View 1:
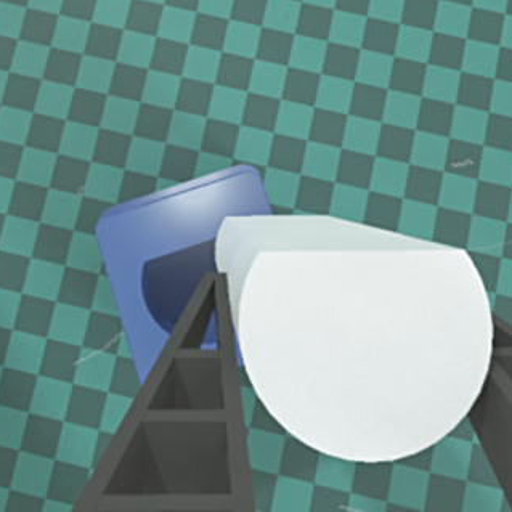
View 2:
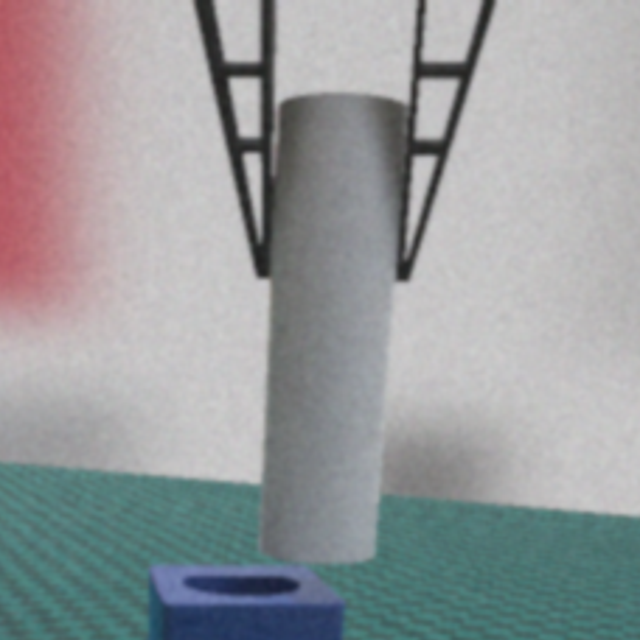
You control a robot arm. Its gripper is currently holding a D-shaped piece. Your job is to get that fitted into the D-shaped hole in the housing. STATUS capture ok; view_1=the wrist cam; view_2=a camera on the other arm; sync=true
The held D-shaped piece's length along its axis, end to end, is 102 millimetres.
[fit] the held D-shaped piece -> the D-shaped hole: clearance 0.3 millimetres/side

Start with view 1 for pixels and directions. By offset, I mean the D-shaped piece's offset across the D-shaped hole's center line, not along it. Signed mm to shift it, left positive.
17.8 mm
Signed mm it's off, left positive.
-17.8 mm
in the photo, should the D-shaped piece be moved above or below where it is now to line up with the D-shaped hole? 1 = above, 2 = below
2
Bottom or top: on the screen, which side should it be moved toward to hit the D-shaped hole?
bottom
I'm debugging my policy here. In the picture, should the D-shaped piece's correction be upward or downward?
Downward
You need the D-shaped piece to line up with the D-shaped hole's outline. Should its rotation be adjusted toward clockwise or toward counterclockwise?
It should be adjusted toward counterclockwise.
